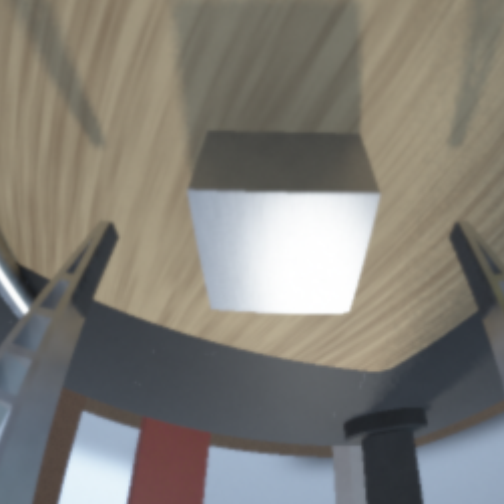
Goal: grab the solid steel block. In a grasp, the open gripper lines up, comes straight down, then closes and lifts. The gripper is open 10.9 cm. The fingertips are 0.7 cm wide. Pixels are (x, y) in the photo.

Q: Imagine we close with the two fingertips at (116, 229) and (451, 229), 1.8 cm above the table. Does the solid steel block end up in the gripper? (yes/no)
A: yes
